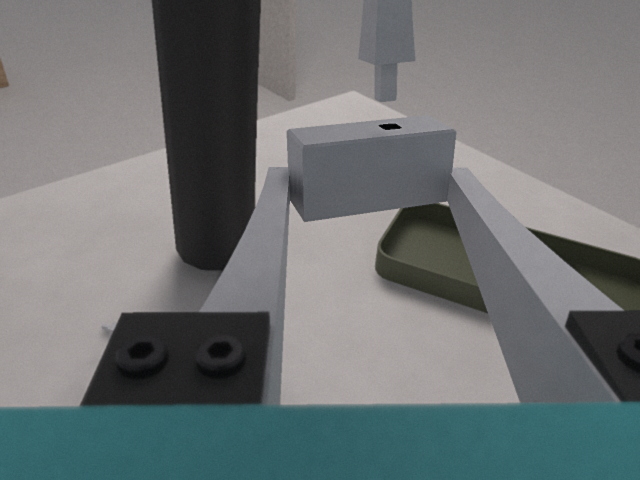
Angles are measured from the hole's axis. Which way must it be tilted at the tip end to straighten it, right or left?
left
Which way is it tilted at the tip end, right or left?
right
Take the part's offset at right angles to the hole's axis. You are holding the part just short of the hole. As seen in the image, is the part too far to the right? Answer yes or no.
No
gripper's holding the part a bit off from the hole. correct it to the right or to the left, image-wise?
to the right
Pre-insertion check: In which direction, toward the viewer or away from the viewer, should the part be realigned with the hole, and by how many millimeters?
Away from the viewer, 3 mm
